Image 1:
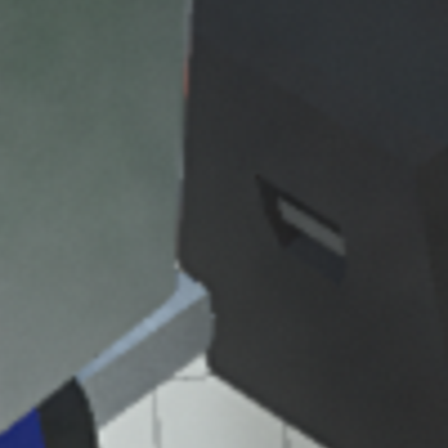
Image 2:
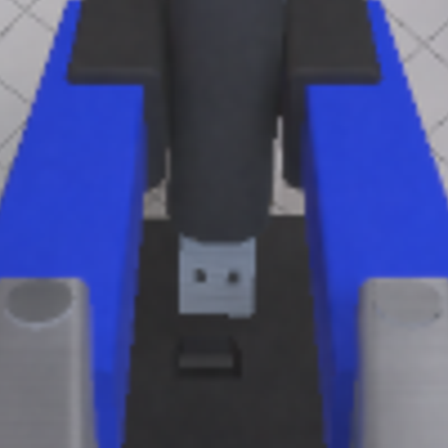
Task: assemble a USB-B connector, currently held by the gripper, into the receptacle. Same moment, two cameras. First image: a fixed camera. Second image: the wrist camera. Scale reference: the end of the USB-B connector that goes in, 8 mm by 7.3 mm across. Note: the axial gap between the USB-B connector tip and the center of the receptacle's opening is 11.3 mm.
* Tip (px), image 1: (176, 296)
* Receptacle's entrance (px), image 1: (304, 234)
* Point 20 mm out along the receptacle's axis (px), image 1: (105, 401)
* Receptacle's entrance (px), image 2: (206, 356)
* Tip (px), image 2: (215, 293)
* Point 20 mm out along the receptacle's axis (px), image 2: (205, 216)
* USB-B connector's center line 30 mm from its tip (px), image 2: (224, 67)
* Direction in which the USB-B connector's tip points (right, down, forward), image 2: [-0.03, 0.84, 0.54]
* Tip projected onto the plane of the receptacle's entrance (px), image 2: (216, 371)
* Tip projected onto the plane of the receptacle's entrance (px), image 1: (288, 203)

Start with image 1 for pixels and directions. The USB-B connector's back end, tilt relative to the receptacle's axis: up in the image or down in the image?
Up

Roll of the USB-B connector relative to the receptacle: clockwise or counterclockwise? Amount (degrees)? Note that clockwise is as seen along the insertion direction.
Clockwise, 1 deg

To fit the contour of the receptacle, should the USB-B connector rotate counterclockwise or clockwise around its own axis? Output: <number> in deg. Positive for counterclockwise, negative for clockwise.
+1

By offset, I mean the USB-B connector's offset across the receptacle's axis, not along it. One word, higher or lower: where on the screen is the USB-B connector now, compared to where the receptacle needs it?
higher

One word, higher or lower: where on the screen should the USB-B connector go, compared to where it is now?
lower

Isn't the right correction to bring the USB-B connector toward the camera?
No

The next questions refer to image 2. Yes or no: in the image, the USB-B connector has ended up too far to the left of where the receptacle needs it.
No

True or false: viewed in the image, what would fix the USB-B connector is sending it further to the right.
False

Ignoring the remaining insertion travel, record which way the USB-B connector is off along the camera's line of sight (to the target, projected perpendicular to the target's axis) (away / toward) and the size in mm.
Toward, 2.7 mm
